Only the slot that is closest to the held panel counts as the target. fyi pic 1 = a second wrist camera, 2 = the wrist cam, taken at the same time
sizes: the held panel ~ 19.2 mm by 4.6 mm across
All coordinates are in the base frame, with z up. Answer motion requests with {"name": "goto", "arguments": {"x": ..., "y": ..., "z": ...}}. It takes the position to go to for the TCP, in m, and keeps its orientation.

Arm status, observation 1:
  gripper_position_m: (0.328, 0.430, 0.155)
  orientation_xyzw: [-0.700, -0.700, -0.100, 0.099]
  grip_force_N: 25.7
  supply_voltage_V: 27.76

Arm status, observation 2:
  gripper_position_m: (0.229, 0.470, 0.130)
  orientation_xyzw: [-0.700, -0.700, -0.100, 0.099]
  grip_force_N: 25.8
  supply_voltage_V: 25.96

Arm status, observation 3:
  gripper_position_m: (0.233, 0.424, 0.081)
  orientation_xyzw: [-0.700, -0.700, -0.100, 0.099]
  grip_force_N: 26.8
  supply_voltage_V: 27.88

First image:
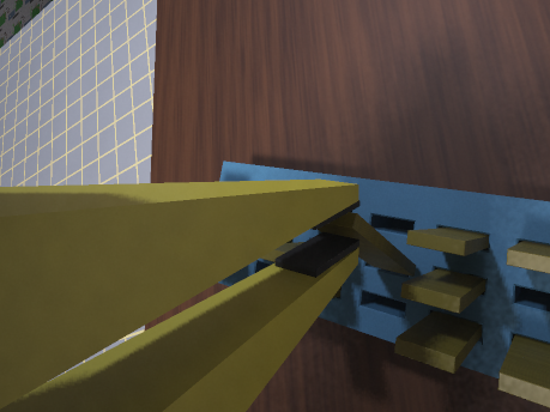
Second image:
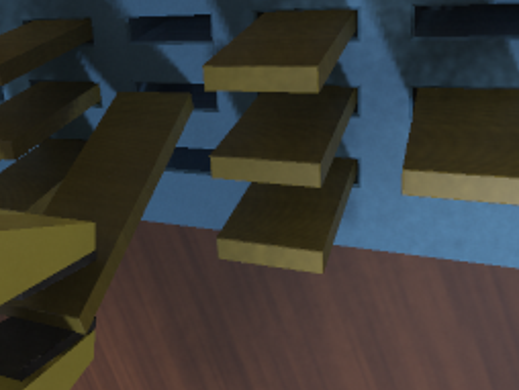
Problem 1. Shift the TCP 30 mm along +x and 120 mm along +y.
{"name": "goto", "arguments": {"x": 0.263, "y": 0.544, "z": 0.081}}
